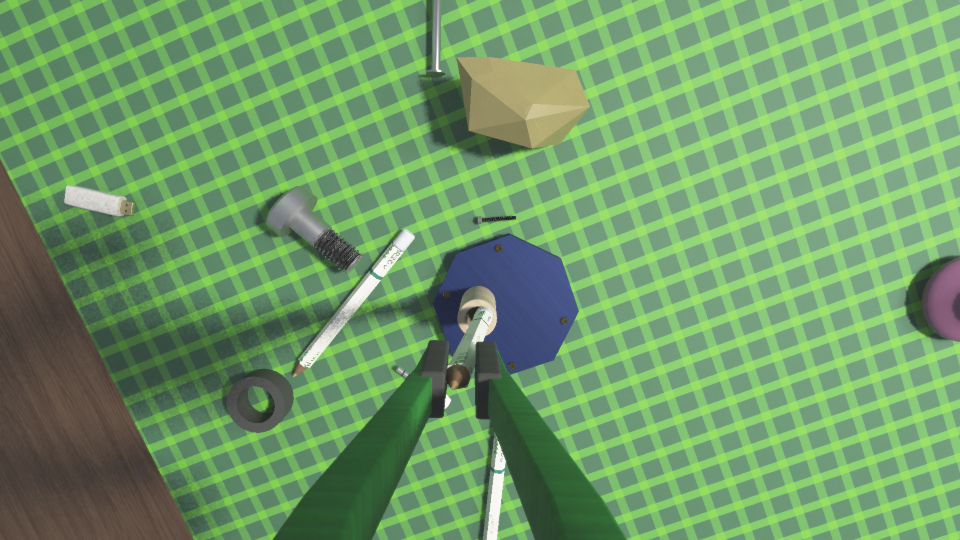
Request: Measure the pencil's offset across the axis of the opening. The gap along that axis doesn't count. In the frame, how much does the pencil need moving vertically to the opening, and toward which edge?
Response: 2.5 mm, toward the bottom edge
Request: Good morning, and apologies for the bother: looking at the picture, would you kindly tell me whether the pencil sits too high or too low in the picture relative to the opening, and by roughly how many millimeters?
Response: Too high, by 2.5 mm
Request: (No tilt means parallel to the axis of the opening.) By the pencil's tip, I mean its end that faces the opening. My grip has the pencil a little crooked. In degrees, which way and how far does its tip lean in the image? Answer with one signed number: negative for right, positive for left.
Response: -4°
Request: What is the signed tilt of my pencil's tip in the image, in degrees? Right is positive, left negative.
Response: 4°
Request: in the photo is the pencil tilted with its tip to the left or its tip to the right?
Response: right
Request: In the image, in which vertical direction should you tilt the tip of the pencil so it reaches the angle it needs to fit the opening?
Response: Up
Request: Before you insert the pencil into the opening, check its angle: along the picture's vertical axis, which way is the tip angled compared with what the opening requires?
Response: Down
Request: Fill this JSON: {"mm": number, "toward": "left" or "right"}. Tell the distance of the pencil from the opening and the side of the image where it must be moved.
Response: {"mm": 3.6, "toward": "left"}
